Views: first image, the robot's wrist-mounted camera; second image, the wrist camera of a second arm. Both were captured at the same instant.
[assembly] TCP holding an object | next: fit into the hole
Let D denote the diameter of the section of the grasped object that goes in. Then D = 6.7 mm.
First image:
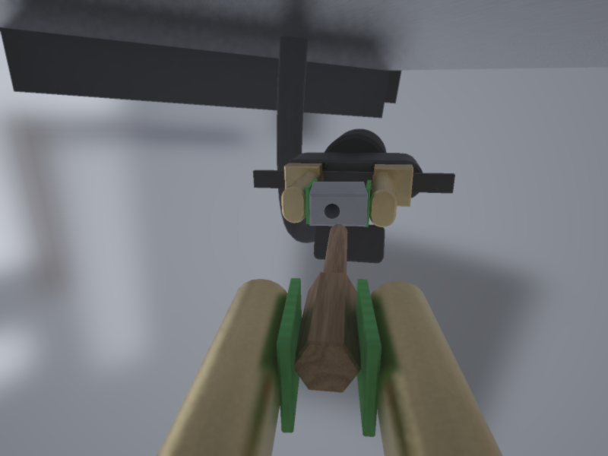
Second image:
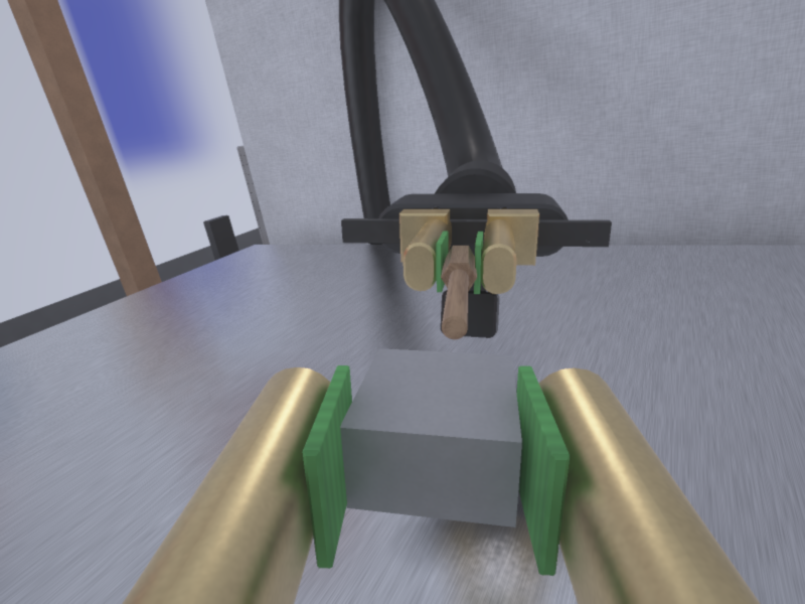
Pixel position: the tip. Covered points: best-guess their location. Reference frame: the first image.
(338, 231)
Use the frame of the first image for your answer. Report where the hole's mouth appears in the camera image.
(332, 211)
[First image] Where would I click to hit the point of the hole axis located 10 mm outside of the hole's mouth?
(331, 218)
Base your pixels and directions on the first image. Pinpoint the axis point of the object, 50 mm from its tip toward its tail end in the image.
(332, 299)
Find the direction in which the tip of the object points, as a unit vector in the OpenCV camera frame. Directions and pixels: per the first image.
[0.13, -0.32, 0.94]
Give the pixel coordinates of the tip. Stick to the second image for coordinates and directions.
(454, 329)
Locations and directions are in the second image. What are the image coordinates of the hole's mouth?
(431, 381)
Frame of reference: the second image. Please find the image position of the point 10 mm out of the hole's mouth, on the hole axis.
(436, 358)
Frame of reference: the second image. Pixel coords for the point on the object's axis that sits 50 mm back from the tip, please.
(459, 275)
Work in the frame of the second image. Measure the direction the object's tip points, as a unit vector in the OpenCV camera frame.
[-0.14, 0.34, -0.93]
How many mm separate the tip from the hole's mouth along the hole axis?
27.1 mm
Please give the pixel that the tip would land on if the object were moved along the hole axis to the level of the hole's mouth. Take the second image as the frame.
(445, 382)
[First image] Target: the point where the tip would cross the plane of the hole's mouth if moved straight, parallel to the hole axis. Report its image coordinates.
(338, 211)
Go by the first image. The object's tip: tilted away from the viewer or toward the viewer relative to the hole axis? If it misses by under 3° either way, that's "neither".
neither
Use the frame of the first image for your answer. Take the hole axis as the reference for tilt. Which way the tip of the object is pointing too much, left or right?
It points too much to the right.
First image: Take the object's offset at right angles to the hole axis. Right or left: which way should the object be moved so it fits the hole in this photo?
left
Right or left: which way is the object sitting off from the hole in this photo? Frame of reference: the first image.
right
